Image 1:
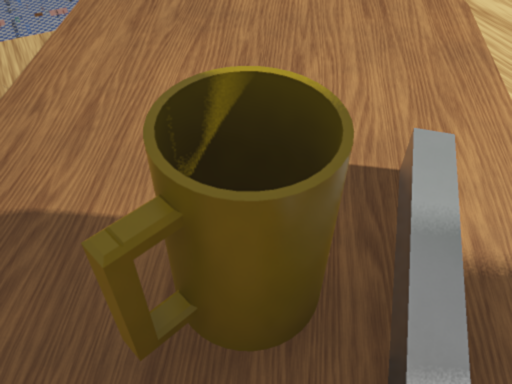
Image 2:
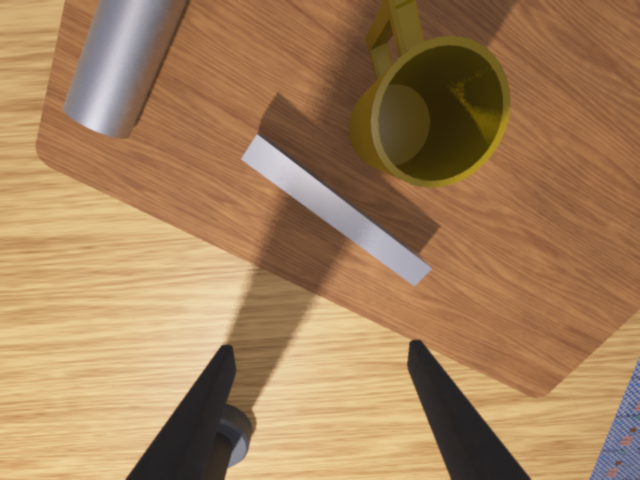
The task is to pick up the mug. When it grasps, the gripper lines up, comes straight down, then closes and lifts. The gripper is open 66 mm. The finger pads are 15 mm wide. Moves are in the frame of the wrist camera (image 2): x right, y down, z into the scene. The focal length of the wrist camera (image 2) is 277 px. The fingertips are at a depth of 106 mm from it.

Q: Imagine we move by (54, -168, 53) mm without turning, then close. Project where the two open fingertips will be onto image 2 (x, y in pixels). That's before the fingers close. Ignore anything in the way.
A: (357, 25) and (472, 22)

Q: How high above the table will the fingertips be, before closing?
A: 54 mm

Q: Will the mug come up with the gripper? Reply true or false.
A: true
